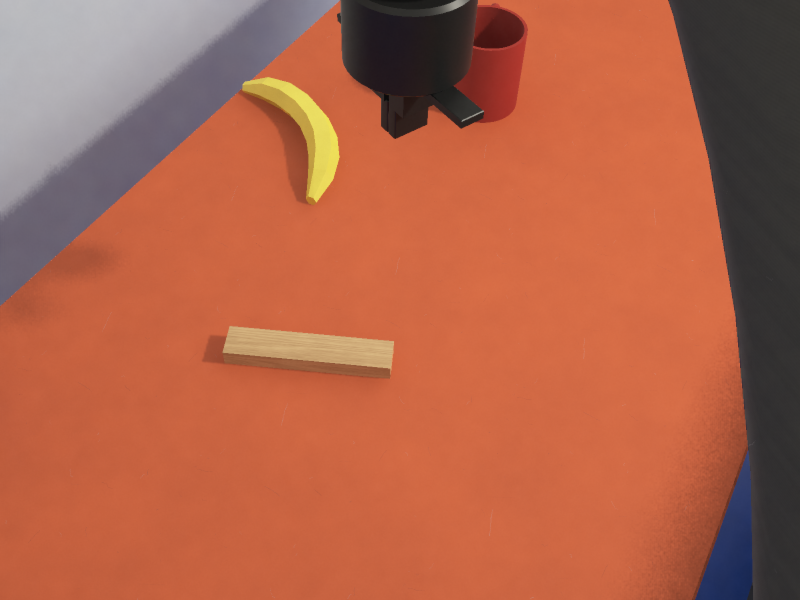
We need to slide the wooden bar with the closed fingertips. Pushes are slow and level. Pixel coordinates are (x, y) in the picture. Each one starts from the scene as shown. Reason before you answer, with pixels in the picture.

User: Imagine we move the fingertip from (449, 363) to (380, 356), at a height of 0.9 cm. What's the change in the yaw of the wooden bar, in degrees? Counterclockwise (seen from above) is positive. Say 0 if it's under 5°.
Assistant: Center of mass: (309, 352)
The line of the push goes through the center of mass.
That leaves almost no lever to turn it.
Answer: 0

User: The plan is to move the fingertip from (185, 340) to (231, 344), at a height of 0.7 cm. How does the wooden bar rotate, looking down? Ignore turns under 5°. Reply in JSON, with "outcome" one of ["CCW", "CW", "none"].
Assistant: Center of mass: (309, 352)
The line of the push goes through the center of mass.
That leaves almost no lever to turn it.
Answer: {"outcome": "none"}

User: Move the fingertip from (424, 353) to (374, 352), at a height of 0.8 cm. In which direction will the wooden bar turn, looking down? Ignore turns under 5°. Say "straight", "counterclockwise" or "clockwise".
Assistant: Center of mass: (309, 352)
The line of the push goes through the center of mass.
That leaves almost no lever to turn it.
Answer: straight

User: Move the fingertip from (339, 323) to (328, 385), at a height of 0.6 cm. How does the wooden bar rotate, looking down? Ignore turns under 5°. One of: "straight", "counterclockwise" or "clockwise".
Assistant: Center of mass: (309, 352)
Looking along the push, its line passes 1.8 cm left of the center of mass.
Pushing on the left turns it clockwise.
Answer: clockwise

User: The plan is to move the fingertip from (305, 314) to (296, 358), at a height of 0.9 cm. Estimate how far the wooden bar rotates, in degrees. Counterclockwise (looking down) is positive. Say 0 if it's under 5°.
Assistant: Center of mass: (309, 352)
Looking along the push, its line passes 0.8 cm right of the center of mass.
Pushing on the right turns it counterclockwise.
Answer: 30

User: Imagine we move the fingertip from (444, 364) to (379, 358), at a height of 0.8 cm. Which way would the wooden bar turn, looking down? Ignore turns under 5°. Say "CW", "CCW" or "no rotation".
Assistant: Center of mass: (309, 352)
The line of the push goes through the center of mass.
That leaves almost no lever to turn it.
Answer: no rotation
